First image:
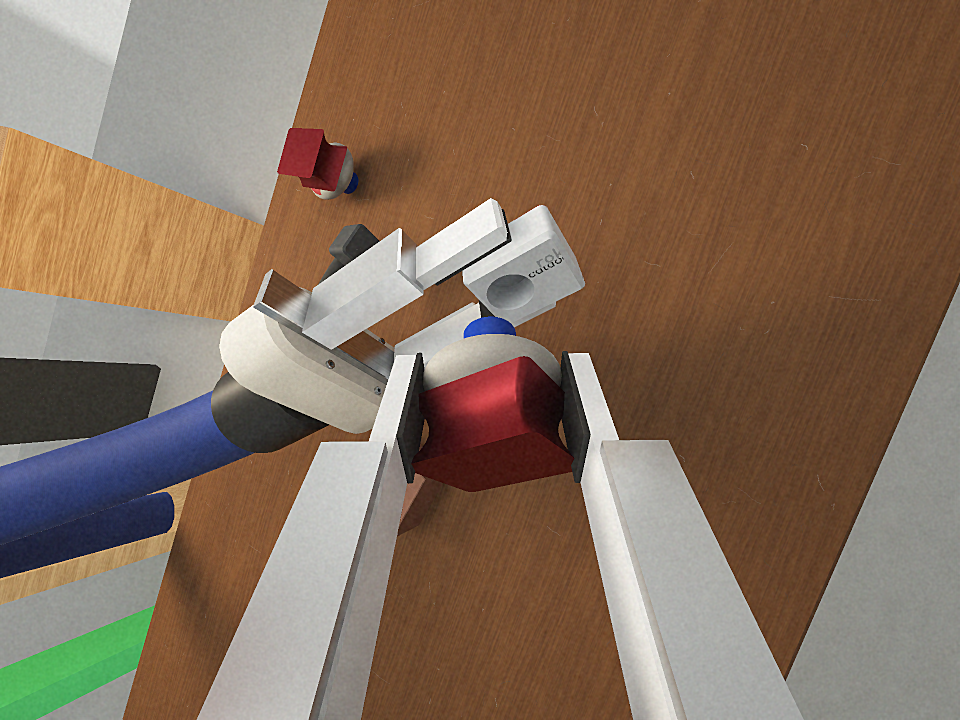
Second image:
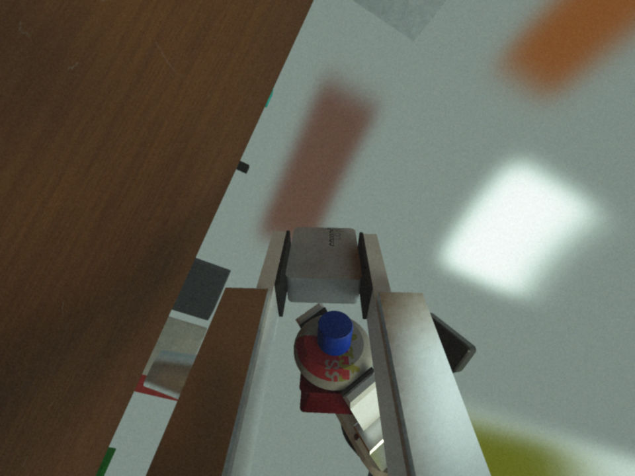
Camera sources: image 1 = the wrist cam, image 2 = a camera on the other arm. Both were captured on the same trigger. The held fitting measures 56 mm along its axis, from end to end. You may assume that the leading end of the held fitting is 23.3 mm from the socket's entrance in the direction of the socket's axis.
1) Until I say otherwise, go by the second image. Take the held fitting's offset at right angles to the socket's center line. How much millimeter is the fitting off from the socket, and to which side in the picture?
7.3 mm to the right

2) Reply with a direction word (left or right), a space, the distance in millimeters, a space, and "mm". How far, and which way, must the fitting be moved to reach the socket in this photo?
left 7.3 mm

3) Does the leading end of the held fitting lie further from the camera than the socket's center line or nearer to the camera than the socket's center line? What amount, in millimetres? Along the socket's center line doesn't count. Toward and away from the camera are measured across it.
9.4 mm nearer

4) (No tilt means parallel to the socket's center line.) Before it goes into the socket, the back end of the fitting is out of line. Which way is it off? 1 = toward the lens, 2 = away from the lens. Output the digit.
1

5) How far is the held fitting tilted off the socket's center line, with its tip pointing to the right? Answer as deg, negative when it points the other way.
1

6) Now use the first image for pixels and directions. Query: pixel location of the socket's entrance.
(510, 292)

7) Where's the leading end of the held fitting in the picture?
(489, 332)

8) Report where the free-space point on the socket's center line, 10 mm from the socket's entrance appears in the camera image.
(513, 308)

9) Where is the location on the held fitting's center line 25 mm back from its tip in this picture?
(492, 385)

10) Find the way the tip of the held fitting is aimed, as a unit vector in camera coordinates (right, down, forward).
[-0.03, -0.82, 0.57]

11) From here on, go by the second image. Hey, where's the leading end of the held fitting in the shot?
(335, 323)

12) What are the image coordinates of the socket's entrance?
(325, 285)

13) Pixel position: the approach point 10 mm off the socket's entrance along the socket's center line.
(324, 296)

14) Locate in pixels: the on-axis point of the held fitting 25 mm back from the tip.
(333, 348)

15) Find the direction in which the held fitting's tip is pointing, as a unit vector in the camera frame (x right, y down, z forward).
[0.03, -0.86, -0.52]

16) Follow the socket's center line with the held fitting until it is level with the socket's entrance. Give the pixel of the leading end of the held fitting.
(337, 298)

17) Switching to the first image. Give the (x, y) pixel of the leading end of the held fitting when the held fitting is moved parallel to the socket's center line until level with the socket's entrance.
(484, 293)

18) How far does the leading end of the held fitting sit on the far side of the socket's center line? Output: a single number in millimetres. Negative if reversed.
-2.2
